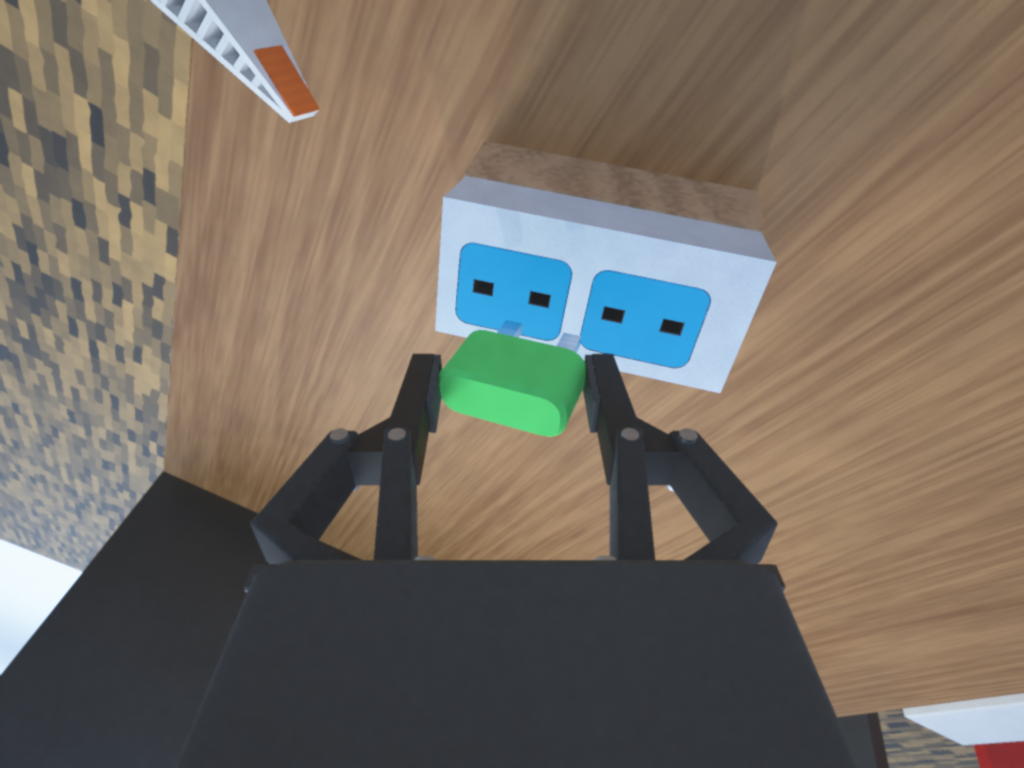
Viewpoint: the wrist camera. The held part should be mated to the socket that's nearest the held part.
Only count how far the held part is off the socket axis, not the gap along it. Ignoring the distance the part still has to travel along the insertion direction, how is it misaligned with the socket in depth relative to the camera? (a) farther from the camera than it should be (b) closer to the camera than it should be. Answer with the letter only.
a
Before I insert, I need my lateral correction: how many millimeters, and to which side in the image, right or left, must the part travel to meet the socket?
16.1 mm, left
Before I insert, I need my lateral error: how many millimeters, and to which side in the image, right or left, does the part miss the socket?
16.1 mm, right
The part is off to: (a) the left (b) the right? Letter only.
b
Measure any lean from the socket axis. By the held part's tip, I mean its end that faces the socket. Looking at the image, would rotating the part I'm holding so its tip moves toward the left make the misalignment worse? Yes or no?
No
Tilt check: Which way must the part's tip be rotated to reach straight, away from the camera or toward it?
The tip must be rotated 9° away from the camera.
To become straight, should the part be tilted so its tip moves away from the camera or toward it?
It should be tilted so its tip moves away from the camera.
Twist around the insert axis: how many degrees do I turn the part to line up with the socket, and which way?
6°, clockwise
